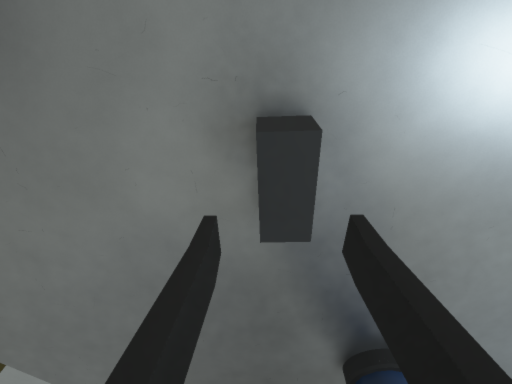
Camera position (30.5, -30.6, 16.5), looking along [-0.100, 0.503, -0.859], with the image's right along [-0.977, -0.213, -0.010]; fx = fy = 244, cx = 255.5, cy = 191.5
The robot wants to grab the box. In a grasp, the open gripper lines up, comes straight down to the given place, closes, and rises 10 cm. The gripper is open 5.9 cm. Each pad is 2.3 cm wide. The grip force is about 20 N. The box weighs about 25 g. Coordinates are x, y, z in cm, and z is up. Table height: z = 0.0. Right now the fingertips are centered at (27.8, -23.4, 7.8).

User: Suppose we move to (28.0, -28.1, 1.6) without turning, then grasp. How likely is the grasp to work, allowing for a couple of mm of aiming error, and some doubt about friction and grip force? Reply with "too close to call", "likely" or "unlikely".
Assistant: too close to call

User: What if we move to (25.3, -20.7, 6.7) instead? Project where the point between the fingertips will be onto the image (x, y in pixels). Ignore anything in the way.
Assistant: (309, 266)
